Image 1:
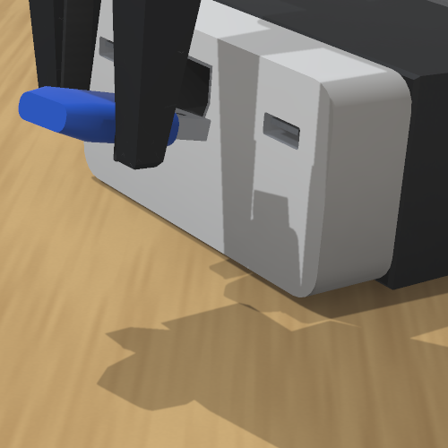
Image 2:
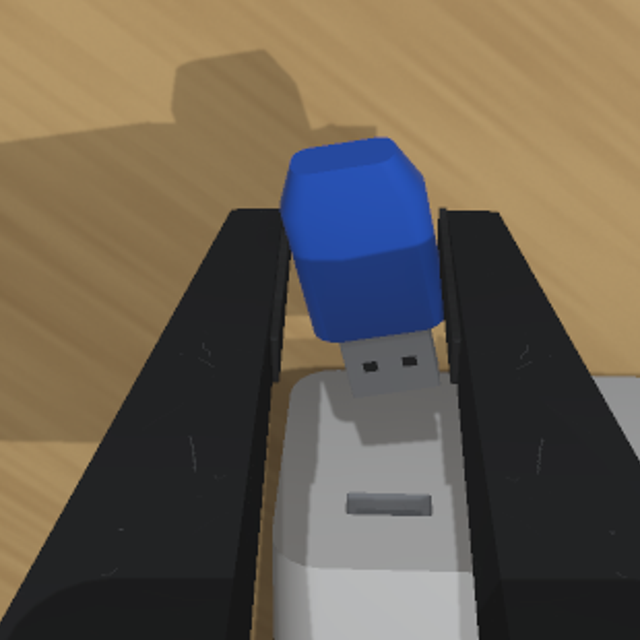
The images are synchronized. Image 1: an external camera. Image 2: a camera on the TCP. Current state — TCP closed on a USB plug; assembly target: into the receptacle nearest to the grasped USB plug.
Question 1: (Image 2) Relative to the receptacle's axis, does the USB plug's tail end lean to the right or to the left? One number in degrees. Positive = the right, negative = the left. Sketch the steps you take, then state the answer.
Tip at [396, 381]
30 mm back along its center line: [356, 214]
If it were straight, that would be at [401, 182]
The difference has a component of 43.5 px to the left
At about 7.94 px/mm, that's 43.5 / 7.94 = 5.5 mm
Its tail end leans asin(5.5 / 30) = 11° that way, so its tip points to the right
Final answer: -11

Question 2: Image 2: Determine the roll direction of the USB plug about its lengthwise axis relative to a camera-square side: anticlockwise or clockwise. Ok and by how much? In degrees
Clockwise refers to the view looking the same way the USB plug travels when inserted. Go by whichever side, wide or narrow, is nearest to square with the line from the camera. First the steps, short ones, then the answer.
Across its tip, its midline runs from [353, 387] to [439, 375]
Square to the camera, that would run from [353, 391] to [439, 370]
So it's rolled about 8° clockwise
Final answer: 8° clockwise

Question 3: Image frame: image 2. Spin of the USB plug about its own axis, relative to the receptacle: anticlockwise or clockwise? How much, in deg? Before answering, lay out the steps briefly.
Across its tip, its midline runs from [353, 387] to [439, 375]
Matched to the receptacle, that would run from [353, 386] to [439, 376]
So it's rolled about 2° anticlockwise
Final answer: 2° anticlockwise

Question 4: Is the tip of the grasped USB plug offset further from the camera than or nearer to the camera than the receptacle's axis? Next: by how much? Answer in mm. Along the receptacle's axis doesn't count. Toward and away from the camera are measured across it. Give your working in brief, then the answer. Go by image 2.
Image 2: tip at [396, 381], receptacle at [389, 504]
Image 1: tip at [188, 123], receptacle at [281, 130]
Let g be the gap along the axis, d the offset away from image 2's camera, and s the offset to the right in image 2
s ≈ 0.6 mm
In image 2 it looks 16.4 mm out along the axis: 0.79 g + 0.62 d = 16.4
In image 1 it looks -4.3 mm across the axis (down is positive): 0.92 d - 0.38 s = -4.3
Solving: g = 24.2 mm, d = -4.4 mm
Final answer: 4.4 mm nearer

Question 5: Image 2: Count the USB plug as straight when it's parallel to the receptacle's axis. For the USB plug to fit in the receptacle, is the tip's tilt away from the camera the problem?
Yes

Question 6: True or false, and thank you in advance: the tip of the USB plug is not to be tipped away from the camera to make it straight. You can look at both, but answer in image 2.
True

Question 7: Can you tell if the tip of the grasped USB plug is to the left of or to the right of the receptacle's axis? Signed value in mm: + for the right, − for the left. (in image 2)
+0.6

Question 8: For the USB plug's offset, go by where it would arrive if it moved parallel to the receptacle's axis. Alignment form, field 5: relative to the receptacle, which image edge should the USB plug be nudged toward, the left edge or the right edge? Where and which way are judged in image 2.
Left edge
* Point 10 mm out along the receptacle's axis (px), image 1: [244, 136]
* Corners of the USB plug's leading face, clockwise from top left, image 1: [169, 105], [212, 120], [207, 141], [165, 126]
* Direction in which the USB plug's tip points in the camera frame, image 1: [0.57, -0.02, 0.82]
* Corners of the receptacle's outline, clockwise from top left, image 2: [346, 492], [431, 494], [432, 516], [345, 514]
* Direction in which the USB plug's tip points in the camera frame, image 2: [0.18, 0.78, 0.60]
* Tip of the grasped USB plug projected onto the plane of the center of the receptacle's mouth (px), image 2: [392, 523]
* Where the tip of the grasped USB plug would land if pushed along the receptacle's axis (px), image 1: [281, 110]

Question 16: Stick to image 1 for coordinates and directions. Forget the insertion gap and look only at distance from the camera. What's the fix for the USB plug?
Move it away from the camera.
